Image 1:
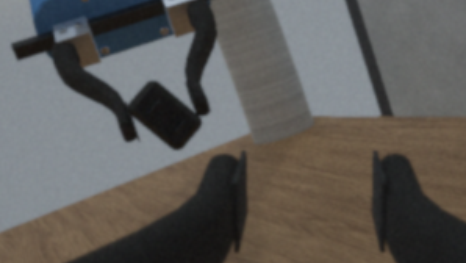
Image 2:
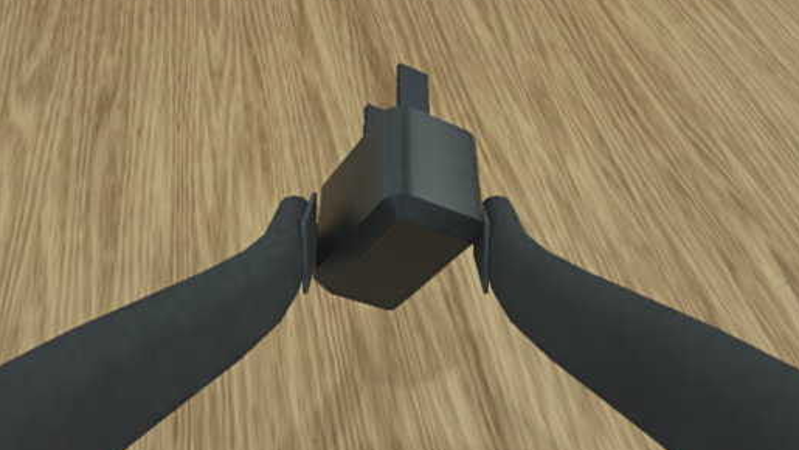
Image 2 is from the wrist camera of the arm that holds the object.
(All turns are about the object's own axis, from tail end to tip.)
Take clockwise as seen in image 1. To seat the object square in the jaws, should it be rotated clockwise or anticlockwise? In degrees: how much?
clockwise, 31°

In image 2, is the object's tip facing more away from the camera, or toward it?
away

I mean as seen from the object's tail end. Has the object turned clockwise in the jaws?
yes
